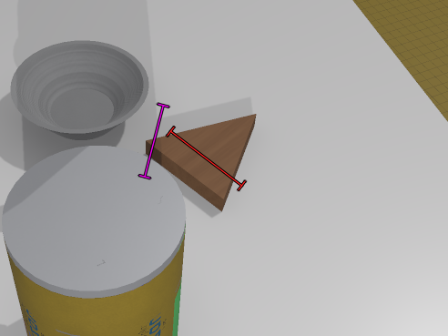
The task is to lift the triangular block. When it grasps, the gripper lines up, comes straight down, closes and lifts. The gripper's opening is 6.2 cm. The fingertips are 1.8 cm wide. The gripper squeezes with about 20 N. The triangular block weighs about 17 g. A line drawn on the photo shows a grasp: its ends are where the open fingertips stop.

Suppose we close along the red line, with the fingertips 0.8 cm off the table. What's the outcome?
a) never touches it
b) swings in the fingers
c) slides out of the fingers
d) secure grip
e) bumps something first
d
